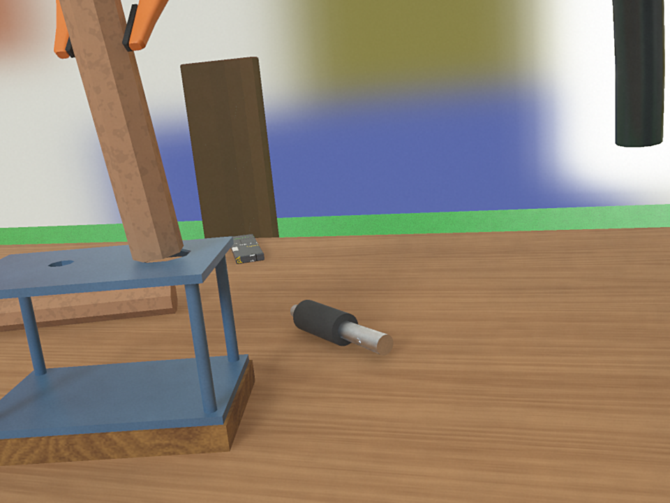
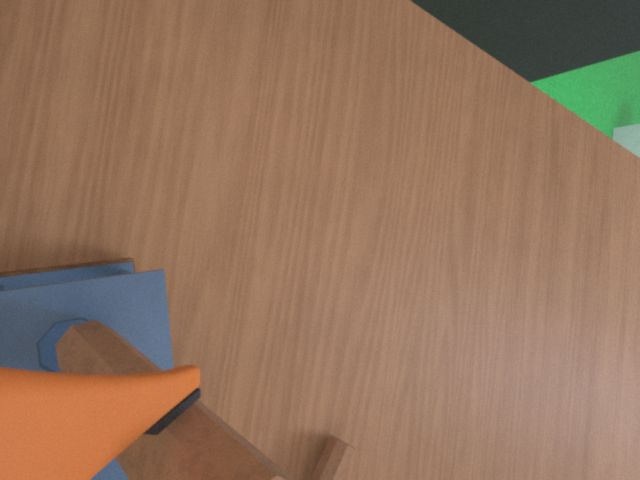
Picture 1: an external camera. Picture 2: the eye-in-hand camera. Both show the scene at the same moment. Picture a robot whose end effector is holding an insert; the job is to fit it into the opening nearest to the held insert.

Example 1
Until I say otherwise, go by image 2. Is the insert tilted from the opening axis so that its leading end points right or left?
Left

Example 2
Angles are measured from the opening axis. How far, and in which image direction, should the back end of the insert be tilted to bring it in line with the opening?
5° to the left

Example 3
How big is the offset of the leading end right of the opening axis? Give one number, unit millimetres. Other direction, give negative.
4.3

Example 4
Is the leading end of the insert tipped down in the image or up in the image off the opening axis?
Up
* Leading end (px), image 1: (158, 252)
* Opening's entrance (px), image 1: (163, 255)
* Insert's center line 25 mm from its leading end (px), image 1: (141, 190)
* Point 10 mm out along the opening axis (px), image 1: (159, 230)
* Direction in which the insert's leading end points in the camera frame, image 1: [0.17, 0.93, 0.33]
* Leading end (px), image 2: (87, 347)
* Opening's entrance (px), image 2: (72, 347)
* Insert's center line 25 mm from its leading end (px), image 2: (107, 370)
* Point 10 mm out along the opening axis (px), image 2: (75, 354)
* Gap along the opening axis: 2.1 mm
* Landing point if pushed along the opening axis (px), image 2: (86, 346)
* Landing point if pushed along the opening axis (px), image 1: (159, 258)

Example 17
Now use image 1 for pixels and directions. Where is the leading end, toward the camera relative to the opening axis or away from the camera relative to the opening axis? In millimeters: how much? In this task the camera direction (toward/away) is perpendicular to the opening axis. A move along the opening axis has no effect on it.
3.9 mm toward

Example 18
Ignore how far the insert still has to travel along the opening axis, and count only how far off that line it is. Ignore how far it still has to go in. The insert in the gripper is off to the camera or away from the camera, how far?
To the camera, 3.9 mm.
